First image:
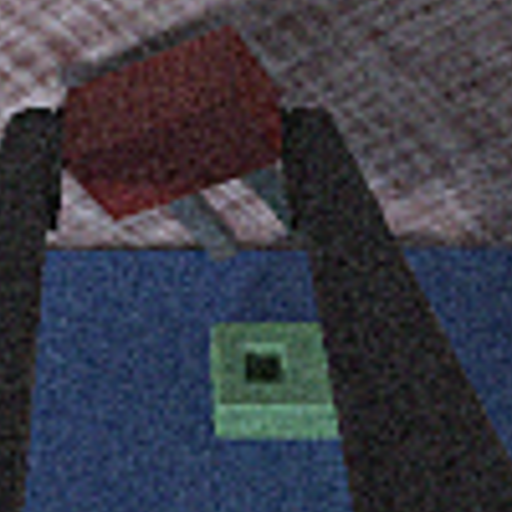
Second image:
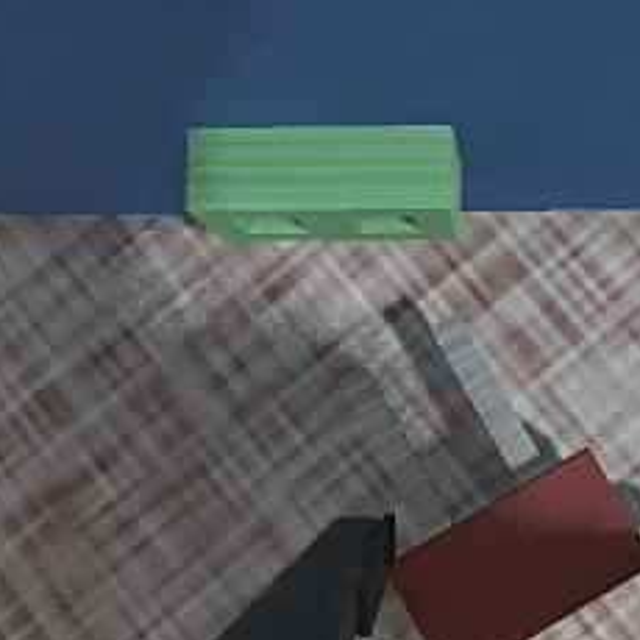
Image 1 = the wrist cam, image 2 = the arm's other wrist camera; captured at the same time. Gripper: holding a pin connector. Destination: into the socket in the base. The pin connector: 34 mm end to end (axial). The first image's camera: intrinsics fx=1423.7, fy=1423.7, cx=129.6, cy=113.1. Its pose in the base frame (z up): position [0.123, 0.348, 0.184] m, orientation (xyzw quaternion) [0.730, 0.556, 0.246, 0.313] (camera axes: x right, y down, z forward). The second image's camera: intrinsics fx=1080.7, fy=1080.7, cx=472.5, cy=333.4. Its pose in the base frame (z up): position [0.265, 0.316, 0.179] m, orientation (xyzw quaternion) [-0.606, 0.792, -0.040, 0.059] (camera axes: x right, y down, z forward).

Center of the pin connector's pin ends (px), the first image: (264, 236)
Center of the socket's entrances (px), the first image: (307, 362)
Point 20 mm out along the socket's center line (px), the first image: (320, 277)
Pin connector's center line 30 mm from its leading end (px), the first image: (161, 113)
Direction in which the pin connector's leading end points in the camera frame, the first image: [0.50, 0.58, 0.64]
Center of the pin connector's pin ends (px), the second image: (398, 349)
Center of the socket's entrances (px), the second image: (328, 225)
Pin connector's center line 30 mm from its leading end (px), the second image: (532, 583)
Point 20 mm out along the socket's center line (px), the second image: (324, 421)
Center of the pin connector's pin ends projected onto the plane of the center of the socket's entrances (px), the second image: (399, 254)
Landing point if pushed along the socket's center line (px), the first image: (259, 282)
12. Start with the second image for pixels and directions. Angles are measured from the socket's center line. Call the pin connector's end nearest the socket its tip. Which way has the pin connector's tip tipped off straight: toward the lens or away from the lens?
Away from the lens, by 5°.
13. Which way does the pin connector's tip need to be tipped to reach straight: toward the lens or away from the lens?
Toward the lens, by 5°.
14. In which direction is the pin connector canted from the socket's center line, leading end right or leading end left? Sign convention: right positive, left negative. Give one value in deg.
-30
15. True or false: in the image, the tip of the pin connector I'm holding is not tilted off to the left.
False
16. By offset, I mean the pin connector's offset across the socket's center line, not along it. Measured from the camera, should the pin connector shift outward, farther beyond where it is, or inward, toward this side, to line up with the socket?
Inward
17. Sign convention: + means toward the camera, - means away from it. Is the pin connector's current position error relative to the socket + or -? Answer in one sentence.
The error is -.
